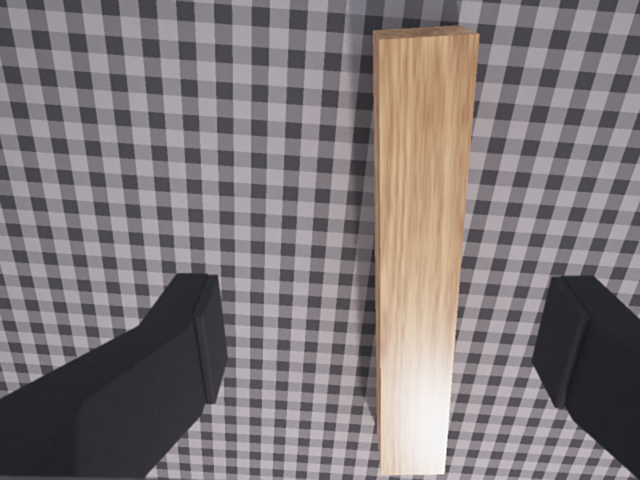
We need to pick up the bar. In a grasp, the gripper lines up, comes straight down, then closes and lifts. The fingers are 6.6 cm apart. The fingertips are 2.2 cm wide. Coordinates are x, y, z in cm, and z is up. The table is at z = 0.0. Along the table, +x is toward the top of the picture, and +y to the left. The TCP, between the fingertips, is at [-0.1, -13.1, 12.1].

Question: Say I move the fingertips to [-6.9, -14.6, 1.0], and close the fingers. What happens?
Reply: It's held firmly, and lifts cleanly.

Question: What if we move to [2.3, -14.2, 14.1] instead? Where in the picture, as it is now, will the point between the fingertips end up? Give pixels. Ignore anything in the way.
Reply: [476, 271]

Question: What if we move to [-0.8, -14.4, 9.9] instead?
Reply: [424, 290]

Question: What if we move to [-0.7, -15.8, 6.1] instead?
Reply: [450, 219]

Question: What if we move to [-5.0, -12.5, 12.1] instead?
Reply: [348, 475]

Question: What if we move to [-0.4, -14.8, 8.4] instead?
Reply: [433, 248]

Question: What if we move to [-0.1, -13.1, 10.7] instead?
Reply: [375, 283]

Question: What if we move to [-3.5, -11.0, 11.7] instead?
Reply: [289, 416]
